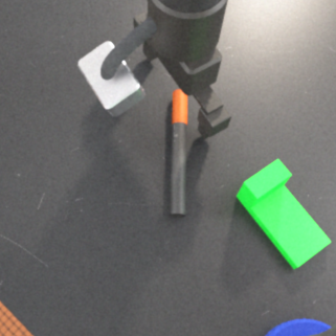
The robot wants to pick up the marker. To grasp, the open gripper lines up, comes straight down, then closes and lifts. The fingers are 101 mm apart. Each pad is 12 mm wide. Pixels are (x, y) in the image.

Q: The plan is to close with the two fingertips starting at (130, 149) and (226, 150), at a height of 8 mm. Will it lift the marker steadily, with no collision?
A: Yes.
